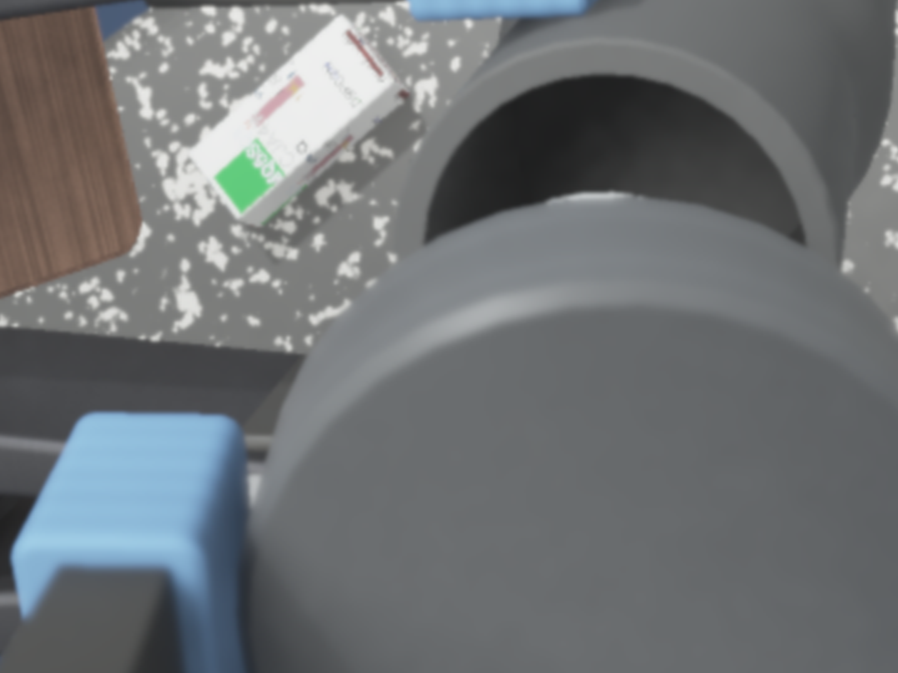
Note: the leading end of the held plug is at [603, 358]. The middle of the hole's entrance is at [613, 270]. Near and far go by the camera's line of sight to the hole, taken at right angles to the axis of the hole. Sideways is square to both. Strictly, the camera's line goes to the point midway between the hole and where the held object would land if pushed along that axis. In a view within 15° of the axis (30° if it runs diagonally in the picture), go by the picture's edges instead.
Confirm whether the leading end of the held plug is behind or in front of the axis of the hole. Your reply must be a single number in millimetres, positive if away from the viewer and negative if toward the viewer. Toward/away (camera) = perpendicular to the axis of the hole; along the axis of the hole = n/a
+2
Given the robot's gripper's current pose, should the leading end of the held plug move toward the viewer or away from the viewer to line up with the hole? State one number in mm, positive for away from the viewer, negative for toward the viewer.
-2
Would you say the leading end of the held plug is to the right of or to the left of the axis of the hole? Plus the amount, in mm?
Right, 2 mm
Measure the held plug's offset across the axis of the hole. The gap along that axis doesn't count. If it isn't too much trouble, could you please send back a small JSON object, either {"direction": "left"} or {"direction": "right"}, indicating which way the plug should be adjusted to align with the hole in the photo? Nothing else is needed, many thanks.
{"direction": "left"}
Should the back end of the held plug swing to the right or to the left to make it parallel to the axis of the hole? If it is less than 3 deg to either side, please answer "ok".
Left
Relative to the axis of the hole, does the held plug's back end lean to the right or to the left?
Right
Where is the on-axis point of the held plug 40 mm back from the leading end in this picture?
[617, 626]
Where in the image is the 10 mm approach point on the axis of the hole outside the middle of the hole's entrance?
[595, 313]
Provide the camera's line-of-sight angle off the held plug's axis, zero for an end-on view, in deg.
25 deg
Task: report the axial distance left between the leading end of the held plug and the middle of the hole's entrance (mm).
13 mm
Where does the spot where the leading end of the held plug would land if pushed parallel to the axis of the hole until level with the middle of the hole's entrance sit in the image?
[625, 300]
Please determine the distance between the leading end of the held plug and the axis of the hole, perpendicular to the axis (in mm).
3 mm
